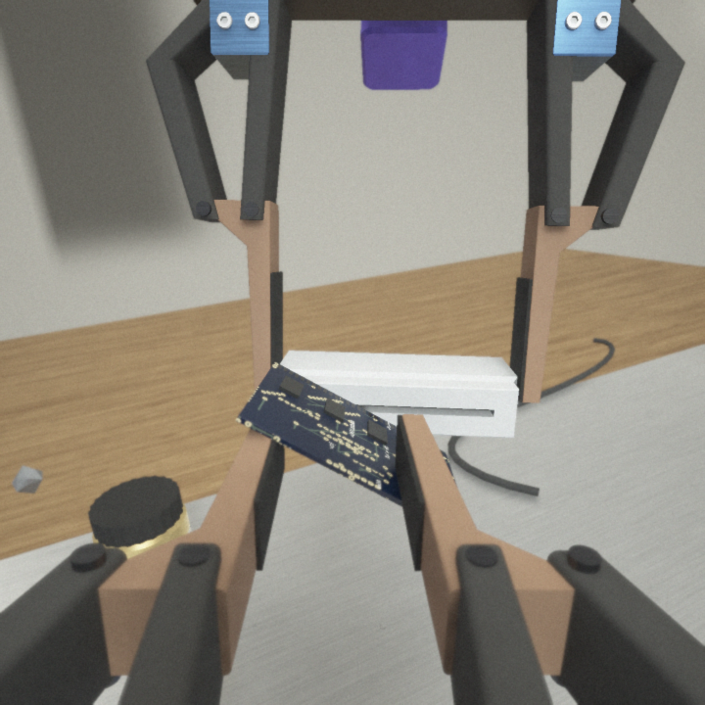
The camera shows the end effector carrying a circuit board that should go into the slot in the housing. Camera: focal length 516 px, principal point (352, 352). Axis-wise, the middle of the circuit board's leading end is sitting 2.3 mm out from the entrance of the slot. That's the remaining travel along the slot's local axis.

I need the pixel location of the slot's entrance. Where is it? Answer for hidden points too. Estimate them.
(395, 409)
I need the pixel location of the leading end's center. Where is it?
(360, 409)
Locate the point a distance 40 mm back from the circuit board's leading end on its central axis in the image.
(358, 466)
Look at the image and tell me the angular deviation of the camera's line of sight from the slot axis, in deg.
21.4°
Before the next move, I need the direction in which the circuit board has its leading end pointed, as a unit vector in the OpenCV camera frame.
[0.03, -0.24, 0.97]
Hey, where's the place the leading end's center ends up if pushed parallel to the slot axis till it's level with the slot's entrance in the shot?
(360, 407)
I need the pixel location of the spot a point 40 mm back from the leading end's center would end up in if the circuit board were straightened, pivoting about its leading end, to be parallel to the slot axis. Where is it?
(353, 469)
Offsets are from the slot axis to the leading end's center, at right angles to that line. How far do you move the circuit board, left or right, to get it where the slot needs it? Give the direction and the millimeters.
11 mm right
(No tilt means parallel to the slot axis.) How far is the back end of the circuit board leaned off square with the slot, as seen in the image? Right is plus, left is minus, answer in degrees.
1.6°
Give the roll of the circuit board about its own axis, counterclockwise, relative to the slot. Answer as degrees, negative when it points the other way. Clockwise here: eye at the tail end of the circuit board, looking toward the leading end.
-27.8
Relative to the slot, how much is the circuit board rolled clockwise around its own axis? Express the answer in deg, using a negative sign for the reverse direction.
27.8
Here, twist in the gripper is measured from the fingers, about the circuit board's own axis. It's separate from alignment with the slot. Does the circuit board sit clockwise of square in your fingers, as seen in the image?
Yes
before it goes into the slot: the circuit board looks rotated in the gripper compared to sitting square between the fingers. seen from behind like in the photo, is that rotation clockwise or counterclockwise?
clockwise
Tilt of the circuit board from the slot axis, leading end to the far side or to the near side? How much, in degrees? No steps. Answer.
Far side, 1.3°
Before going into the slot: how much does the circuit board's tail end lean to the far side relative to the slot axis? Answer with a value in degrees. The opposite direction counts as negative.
-1.3
